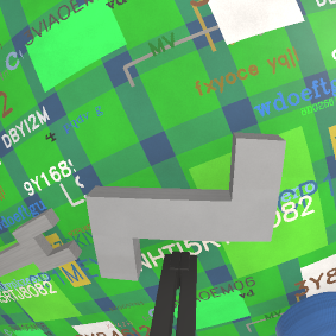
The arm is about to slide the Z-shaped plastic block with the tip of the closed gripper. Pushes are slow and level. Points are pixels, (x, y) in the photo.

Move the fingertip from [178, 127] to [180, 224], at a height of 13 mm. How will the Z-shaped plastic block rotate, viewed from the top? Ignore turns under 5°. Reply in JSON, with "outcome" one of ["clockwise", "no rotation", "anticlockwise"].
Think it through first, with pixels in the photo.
In the photo, it goes mostly down.
The center of mass is at [180, 214].
The push's line passes through the center of mass.
Pushing down, through the center of mass, slides it with almost no turn.
Answer: {"outcome": "no rotation"}
